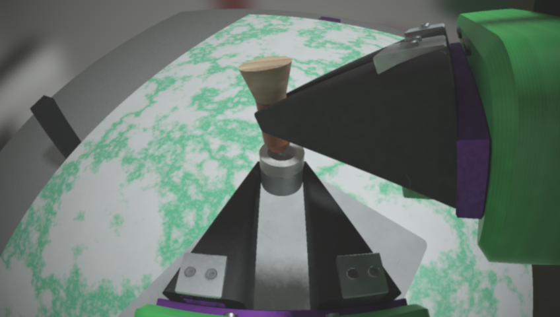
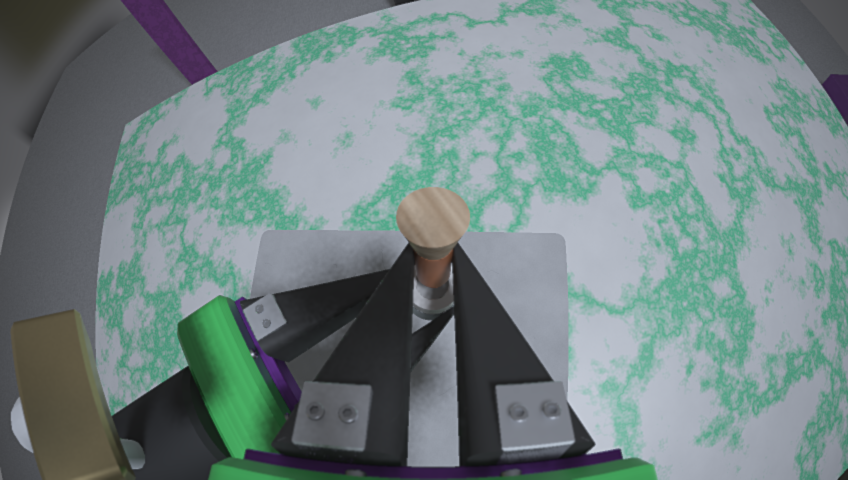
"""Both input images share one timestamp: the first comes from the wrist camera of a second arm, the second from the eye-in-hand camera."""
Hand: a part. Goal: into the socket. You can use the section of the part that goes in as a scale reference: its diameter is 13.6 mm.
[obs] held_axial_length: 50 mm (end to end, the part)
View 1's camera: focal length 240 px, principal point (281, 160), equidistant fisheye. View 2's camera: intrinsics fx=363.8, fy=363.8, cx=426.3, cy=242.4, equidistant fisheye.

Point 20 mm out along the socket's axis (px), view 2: (435, 268)

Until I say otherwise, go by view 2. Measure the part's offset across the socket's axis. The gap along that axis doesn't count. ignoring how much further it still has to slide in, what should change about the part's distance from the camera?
make it closer

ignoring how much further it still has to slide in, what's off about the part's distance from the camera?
it's too far
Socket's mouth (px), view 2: (432, 282)
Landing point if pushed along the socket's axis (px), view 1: (279, 150)
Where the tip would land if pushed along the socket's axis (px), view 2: (433, 278)

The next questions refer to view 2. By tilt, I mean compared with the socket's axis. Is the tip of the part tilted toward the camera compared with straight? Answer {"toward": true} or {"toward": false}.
{"toward": true}

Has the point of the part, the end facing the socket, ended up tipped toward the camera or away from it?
Toward the camera
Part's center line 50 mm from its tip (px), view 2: (433, 216)
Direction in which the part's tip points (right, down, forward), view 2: [0.02, 0.51, 0.86]
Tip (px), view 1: (279, 149)
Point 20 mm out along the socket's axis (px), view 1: (281, 121)
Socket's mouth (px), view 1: (281, 151)
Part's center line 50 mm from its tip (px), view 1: (265, 63)
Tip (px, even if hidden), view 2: (433, 278)

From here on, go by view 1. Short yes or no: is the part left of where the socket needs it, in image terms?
Yes
